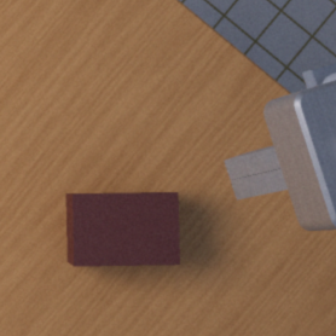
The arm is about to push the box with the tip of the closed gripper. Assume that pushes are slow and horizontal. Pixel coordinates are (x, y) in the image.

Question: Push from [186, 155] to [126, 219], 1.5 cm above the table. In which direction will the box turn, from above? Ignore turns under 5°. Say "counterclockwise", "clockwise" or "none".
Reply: clockwise
